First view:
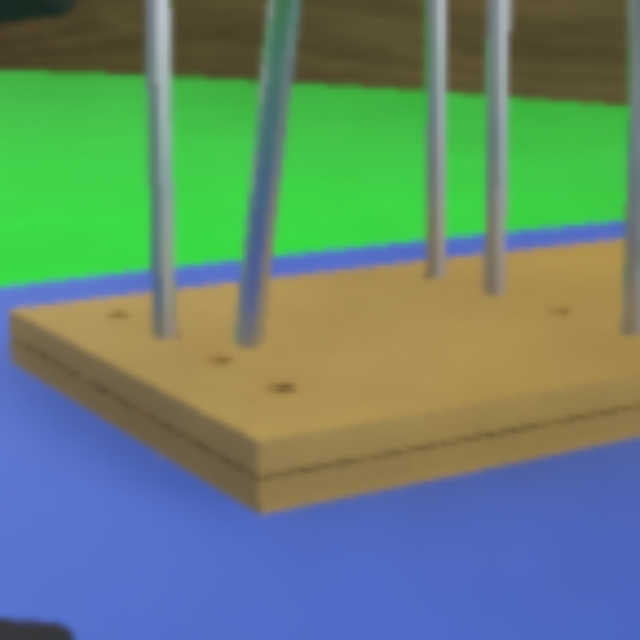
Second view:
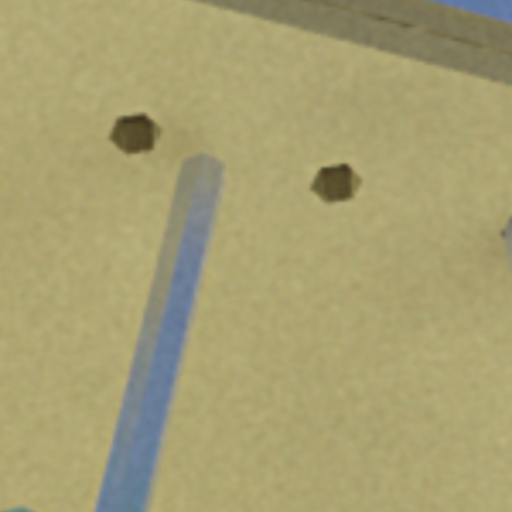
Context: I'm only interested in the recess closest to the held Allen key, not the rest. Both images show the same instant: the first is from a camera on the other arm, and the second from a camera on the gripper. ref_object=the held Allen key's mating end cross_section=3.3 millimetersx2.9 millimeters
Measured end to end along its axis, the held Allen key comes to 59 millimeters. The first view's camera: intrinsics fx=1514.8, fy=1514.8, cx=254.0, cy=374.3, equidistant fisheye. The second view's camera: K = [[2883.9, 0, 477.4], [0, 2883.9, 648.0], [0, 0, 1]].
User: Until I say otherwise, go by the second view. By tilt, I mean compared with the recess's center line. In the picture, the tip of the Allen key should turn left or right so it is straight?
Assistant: left
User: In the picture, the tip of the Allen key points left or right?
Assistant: right
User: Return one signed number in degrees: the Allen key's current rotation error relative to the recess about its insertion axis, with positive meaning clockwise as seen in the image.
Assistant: -22.2
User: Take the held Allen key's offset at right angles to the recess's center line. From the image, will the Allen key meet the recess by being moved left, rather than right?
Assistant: Yes
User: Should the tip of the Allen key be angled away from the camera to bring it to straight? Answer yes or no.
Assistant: no
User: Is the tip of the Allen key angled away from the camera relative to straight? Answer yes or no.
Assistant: yes
